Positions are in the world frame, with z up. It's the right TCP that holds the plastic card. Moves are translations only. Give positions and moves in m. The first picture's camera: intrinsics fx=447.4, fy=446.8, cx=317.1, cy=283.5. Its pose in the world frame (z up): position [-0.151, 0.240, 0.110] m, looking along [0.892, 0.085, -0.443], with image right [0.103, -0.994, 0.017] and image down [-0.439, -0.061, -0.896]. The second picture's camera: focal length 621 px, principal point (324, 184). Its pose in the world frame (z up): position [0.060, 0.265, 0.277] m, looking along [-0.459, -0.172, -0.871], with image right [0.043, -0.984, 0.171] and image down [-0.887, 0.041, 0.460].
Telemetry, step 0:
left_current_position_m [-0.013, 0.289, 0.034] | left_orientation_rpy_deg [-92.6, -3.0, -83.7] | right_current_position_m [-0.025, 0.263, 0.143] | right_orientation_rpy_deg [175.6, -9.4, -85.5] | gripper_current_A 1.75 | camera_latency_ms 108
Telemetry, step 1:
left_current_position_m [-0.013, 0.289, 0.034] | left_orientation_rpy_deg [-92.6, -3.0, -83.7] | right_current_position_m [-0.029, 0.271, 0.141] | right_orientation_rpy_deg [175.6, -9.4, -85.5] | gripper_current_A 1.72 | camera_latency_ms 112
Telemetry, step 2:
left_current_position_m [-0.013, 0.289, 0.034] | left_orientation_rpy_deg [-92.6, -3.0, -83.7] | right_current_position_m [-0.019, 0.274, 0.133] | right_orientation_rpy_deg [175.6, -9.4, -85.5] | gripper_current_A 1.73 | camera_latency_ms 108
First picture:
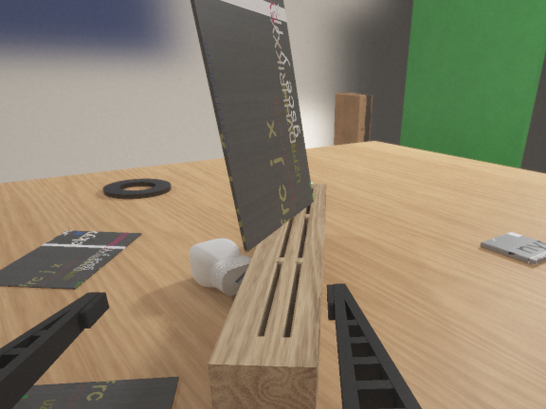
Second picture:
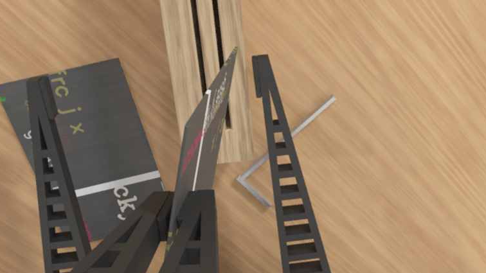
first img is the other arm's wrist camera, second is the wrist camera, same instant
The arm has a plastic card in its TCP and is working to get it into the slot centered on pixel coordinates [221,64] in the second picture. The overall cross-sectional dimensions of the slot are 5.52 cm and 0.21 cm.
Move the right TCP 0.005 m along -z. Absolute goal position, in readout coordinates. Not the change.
[-0.019, 0.274, 0.128]
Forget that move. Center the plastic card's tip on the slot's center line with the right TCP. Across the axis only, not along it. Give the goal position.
[-0.008, 0.273, 0.133]
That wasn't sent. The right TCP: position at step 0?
[-0.025, 0.263, 0.143]
